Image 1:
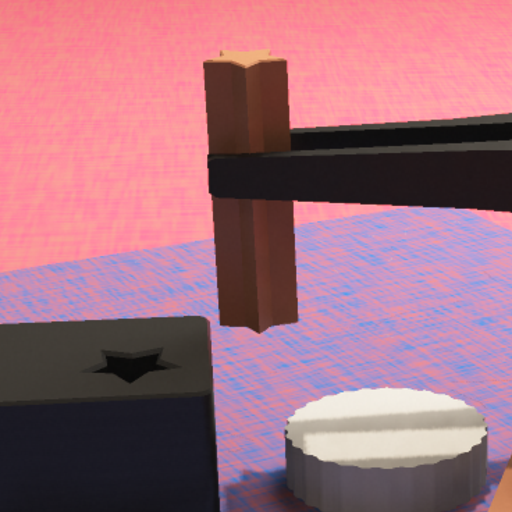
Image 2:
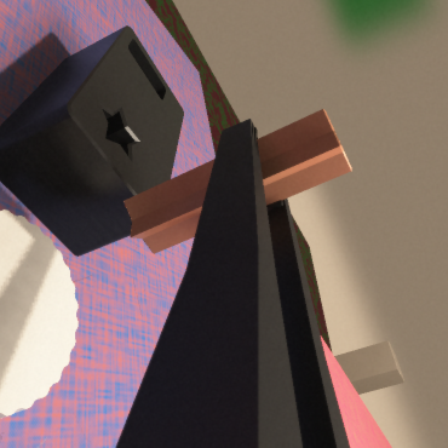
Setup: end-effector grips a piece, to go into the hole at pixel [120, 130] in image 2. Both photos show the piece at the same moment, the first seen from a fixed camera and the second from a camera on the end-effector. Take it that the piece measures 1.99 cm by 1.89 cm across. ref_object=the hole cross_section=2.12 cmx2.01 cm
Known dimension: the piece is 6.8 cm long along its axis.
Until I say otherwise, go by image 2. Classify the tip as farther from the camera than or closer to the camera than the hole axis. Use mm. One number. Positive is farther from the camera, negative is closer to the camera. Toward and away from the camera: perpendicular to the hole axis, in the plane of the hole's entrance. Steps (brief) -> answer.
Image 2: tip at (141, 224), hole at (120, 130)
Image 1: tip at (259, 320), hole at (131, 363)
Let g be the gap along the axis, d the offset away from image 2's camera, and s the offset downward in image 2
s ≈ 32.5 mm
In image 2 it looks -8.0 mm out along the axis: 0.9 g + 0.43 d - 0.05 s = -8.0
In image 1 it looks 32.8 mm across the axis (right is positive): -0.88 d + 0.48 s = 32.8
Solving: g = 2.3 mm, d = -19.5 mm
=> -19.5

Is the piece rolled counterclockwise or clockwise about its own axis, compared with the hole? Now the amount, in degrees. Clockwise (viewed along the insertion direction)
clockwise, 2°

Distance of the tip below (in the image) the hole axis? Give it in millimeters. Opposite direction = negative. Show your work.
Tip at (141, 224), hole at (120, 130)
Gap along the axis ≈ 2.3 mm
Pushed straight in, it lands at (135, 226)
Its miss has a component of 93.9 px down in the image
Scale that way ≈ 2.89 px/mm
Offset = 93.9 / 2.89 = 32.5 mm
=> +32.5

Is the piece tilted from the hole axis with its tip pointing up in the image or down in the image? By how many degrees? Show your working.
Tip at (141, 224)
50 mm back along its center line: (280, 162)
If it were straight, that would be at (282, 166)
The difference has a component of 4.1 px up in the image
At about 3.31 px/mm, that's 4.1 / 3.31 = 1.2 mm
Its rear end leans asin(1.2 / 50) = 1° that way, so its tip points down in the image
=> down, 1°
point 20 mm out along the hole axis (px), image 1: (125, 285)
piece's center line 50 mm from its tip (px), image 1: (249, 130)
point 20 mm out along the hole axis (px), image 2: (167, 108)
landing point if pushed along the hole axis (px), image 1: (259, 328)
